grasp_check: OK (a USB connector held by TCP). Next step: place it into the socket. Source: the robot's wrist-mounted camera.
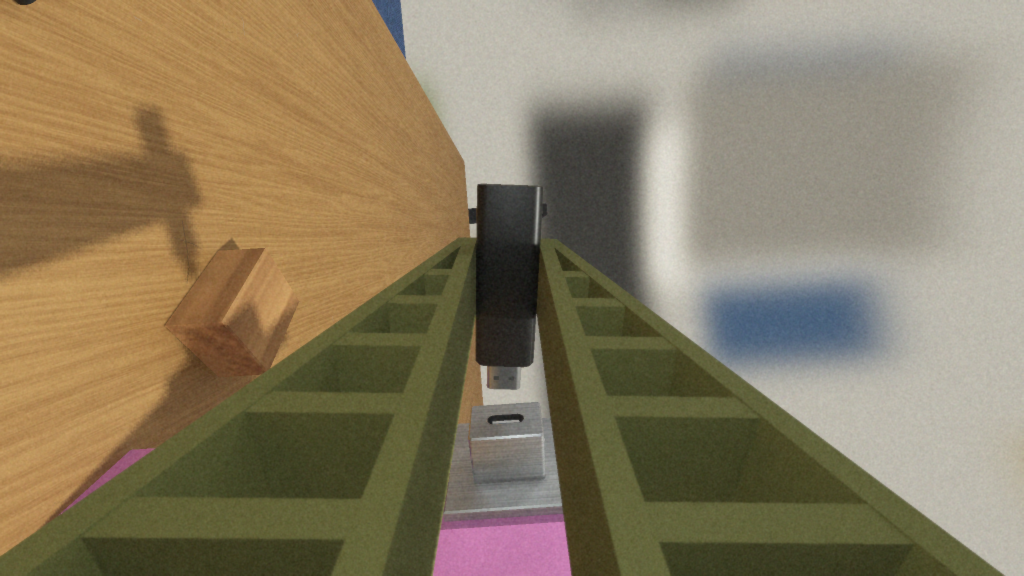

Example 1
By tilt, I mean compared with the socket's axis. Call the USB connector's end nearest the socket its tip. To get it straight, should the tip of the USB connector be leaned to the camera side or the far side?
Lean it 5° to the far side.
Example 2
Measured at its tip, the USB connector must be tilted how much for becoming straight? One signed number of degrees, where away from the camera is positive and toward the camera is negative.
+5°
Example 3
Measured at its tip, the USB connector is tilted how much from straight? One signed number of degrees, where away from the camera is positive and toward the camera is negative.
-5°
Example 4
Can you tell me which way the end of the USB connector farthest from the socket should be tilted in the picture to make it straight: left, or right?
Left
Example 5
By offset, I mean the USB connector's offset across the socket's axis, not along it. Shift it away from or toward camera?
Toward
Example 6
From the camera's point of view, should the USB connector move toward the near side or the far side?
Toward the near side.
